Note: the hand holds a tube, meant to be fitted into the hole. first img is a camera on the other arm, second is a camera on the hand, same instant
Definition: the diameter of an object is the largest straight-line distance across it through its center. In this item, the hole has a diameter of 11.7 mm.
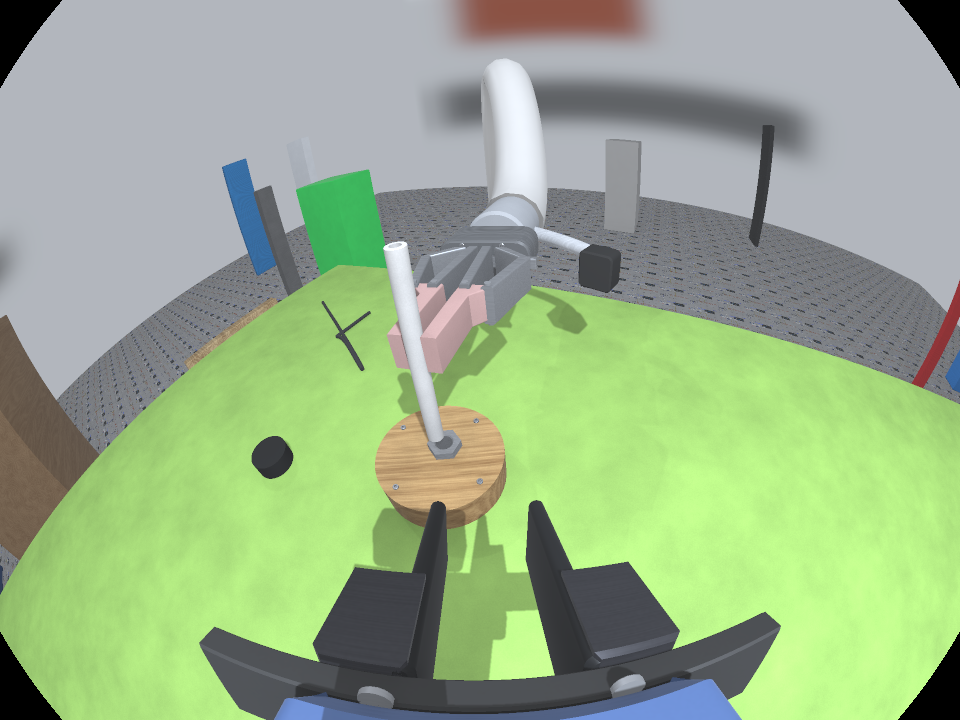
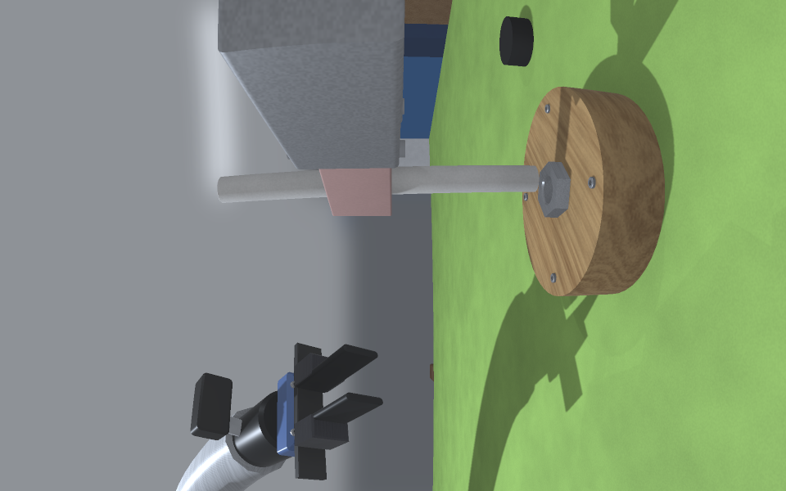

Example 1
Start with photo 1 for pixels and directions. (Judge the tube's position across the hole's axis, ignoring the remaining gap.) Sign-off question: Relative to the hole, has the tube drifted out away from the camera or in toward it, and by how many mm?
Out away from the camera, 3.1 mm
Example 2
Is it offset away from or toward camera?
Away
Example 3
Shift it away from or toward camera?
Toward
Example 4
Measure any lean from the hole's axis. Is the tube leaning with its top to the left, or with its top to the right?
Top to the right
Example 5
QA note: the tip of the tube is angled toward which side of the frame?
Left
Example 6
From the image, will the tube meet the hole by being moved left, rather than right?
No
